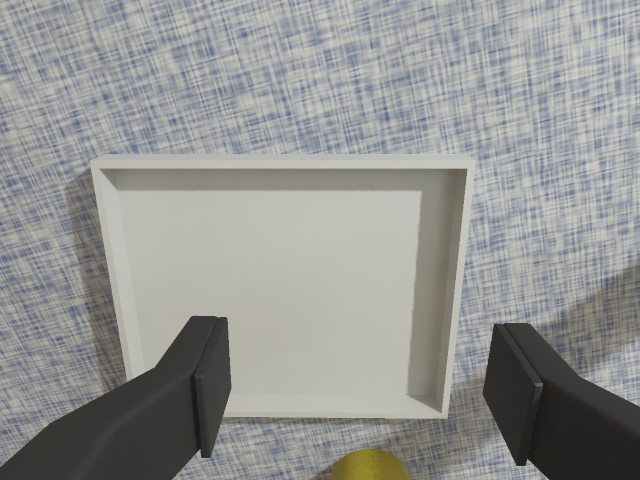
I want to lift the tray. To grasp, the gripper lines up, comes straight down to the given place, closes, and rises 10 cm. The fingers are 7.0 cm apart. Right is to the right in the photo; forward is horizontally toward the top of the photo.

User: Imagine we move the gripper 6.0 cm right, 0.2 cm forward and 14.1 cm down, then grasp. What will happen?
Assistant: It's held firmly, and lifts cleanly.
